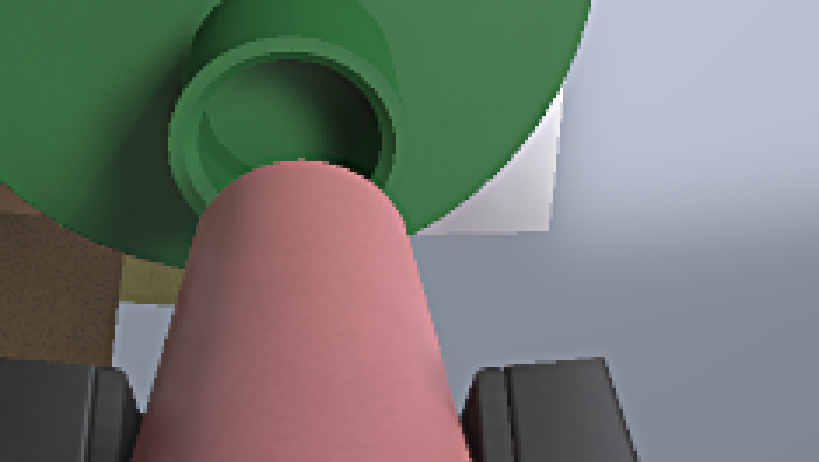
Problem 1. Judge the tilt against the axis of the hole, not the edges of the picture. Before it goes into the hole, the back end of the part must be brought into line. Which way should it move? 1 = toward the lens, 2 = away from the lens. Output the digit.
2

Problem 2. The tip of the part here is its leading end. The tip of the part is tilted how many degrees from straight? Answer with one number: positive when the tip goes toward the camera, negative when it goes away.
-9°

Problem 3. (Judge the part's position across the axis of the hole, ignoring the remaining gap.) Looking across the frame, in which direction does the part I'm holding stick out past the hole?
To the right.

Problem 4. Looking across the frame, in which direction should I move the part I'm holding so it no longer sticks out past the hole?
To the left.
